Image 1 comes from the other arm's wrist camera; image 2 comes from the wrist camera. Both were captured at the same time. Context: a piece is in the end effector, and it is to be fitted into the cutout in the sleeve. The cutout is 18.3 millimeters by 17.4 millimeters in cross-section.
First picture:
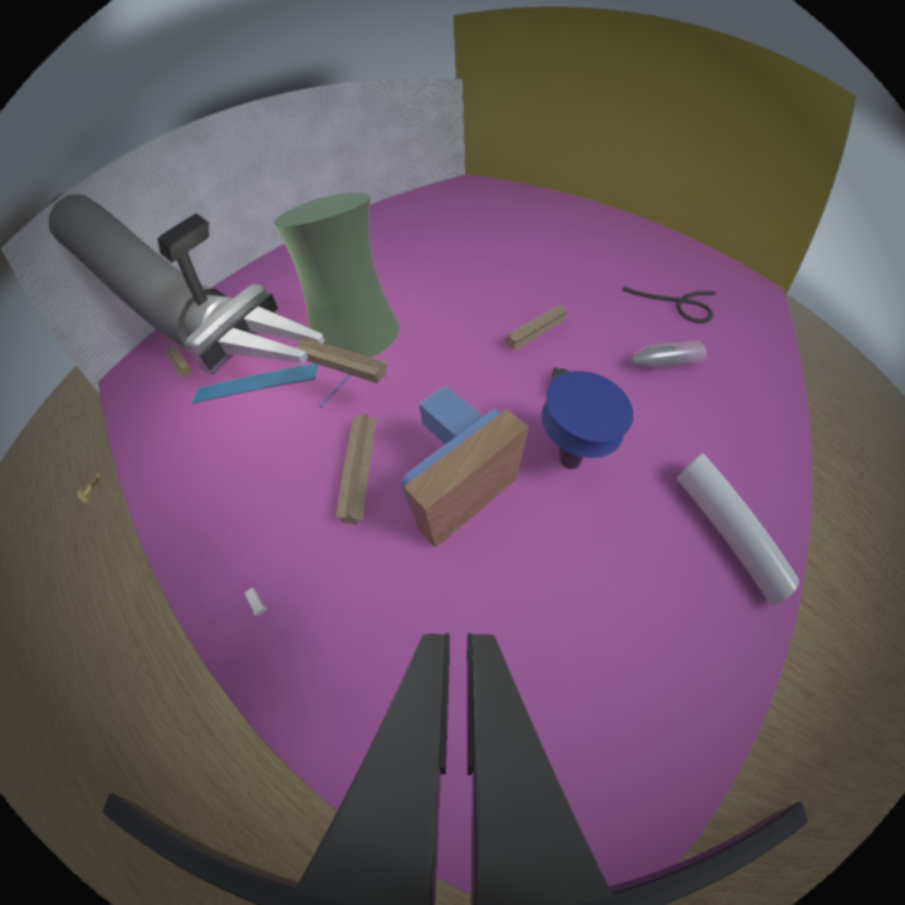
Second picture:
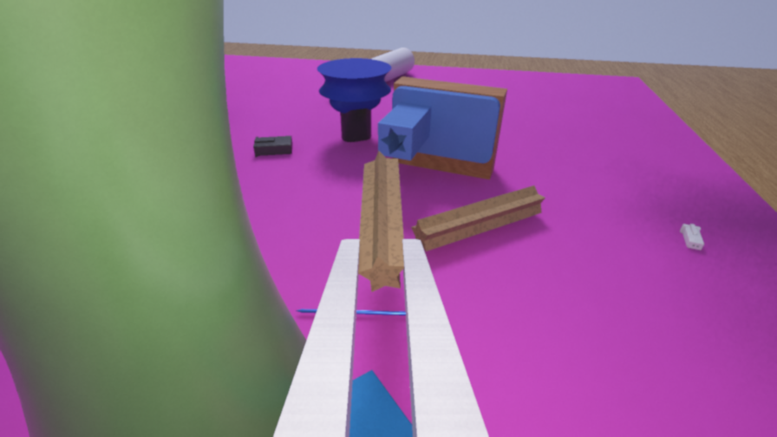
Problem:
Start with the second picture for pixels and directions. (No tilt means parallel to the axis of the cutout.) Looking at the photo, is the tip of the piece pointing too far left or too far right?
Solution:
It's pointing too far left.
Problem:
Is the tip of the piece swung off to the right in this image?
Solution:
No.
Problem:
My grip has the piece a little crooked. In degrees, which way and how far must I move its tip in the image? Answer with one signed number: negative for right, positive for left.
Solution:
-22°
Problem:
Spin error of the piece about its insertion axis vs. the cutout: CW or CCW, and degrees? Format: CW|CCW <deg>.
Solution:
CW 8
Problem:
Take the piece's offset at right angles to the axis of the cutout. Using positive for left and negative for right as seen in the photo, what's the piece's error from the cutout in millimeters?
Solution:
-9.8 mm
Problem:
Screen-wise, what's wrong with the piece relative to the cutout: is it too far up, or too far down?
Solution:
It's too far up on the screen.
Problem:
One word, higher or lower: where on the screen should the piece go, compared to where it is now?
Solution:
lower
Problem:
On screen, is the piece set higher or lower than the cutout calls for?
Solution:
higher
